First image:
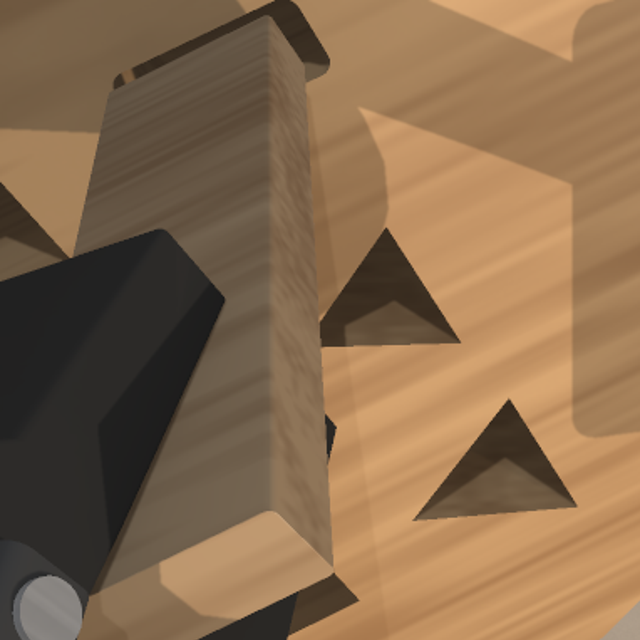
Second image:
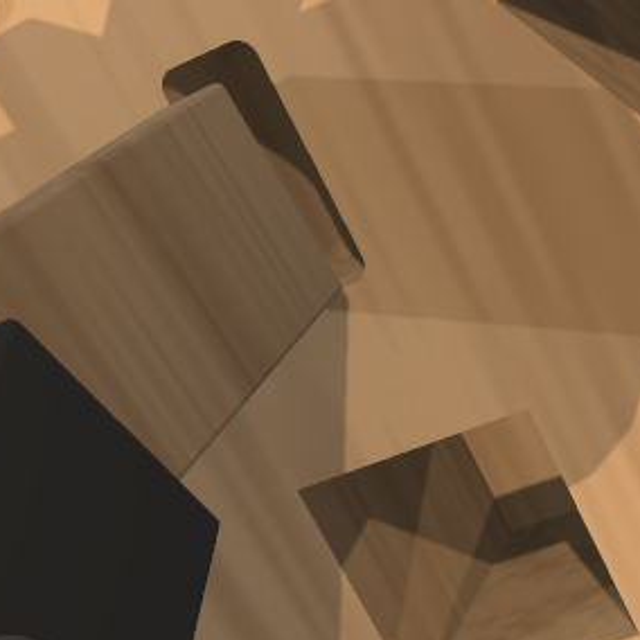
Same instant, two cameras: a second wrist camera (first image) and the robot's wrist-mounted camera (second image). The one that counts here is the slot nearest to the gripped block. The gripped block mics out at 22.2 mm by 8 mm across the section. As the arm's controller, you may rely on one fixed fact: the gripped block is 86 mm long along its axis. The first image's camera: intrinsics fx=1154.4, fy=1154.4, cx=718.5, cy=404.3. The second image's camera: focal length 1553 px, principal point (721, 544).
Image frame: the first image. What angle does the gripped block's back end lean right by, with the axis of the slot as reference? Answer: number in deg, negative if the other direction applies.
-2
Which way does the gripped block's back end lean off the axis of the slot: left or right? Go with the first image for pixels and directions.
left
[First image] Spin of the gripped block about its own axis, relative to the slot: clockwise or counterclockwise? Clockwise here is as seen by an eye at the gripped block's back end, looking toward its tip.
counterclockwise
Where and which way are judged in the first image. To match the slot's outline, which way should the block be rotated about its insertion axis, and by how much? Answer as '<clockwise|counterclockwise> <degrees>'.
clockwise 2
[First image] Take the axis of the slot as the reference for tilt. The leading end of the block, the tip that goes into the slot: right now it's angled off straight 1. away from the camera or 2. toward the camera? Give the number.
2
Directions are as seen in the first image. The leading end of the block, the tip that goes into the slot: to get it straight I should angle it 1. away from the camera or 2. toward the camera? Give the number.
1
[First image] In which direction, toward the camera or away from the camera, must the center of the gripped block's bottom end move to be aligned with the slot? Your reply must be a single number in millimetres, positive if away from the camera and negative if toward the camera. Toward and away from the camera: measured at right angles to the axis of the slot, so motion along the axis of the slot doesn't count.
+0.2
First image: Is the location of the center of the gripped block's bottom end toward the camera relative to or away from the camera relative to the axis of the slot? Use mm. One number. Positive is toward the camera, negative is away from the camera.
+0.2
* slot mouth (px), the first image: (224, 74)
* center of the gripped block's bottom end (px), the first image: (208, 81)
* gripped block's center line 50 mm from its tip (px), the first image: (188, 314)
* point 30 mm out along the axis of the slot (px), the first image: (226, 182)
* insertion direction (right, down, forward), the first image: [-0.32, -0.59, 0.74]
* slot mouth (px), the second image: (265, 177)
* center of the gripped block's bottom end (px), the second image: (250, 204)
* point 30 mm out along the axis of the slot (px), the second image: (121, 270)
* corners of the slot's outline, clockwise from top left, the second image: (154, 76), (247, 33), (371, 275), (281, 310)
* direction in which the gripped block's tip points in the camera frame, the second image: [0.09, -0.50, 0.86]
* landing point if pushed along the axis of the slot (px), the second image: (263, 195)
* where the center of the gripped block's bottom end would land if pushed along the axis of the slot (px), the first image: (208, 71)
